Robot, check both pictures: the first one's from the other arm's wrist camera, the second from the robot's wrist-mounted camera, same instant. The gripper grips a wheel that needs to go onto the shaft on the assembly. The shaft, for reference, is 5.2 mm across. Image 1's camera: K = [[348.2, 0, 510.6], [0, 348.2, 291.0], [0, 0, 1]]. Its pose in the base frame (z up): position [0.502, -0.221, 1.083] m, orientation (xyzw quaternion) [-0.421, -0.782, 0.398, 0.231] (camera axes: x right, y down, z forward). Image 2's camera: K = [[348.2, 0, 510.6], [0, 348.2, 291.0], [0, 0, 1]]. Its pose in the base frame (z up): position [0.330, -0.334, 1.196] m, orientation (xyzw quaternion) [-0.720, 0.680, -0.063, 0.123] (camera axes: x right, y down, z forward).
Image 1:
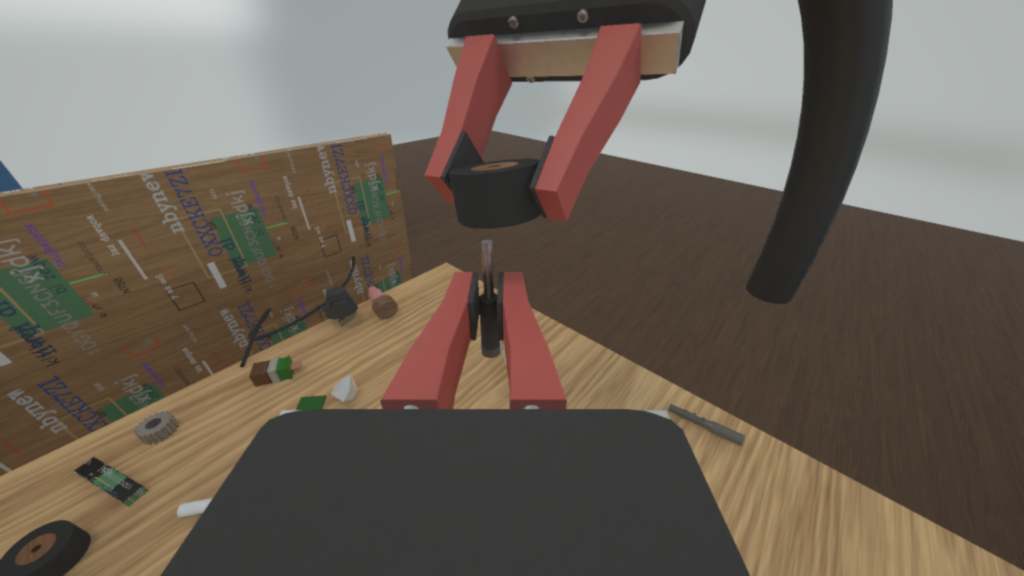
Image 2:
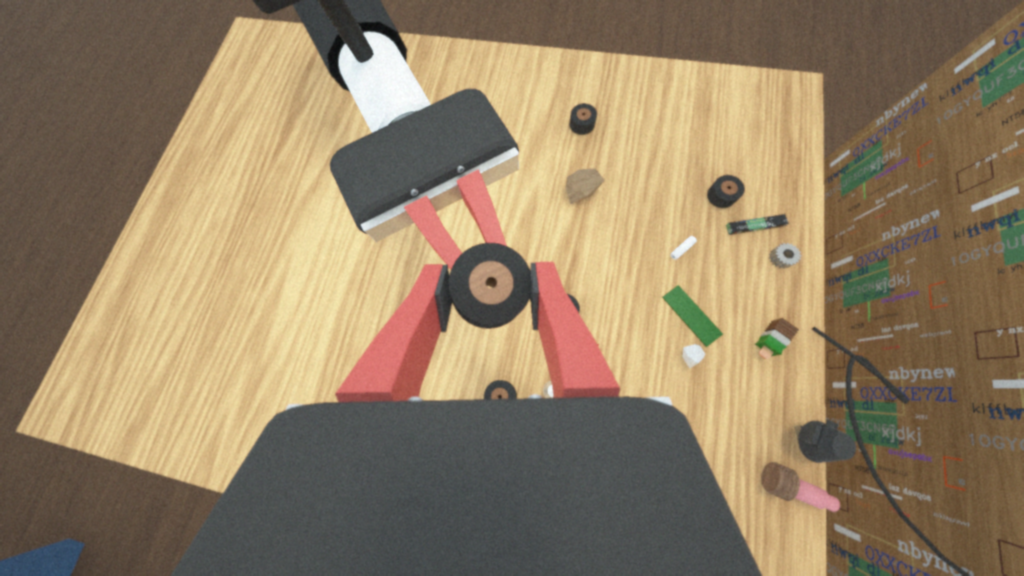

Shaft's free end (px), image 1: (486, 241)
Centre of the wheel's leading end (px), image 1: (501, 215)
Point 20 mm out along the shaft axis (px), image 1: (485, 198)
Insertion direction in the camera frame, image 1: [0.00, 0.87, 0.50]
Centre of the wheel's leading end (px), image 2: (488, 291)
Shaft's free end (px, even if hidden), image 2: (496, 282)
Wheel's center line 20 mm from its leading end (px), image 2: (491, 283)
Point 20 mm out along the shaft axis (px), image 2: (494, 273)
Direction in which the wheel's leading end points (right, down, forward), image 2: [-0.12, 0.20, 0.97]
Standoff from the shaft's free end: 10.7 mm
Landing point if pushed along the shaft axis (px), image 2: (490, 295)
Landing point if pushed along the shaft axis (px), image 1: (501, 238)
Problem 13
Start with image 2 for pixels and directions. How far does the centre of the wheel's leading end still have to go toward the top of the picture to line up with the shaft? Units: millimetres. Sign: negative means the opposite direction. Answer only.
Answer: 7.4
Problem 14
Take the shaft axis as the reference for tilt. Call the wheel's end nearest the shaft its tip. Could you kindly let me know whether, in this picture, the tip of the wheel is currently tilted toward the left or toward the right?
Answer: The tip is tilted toward the left.
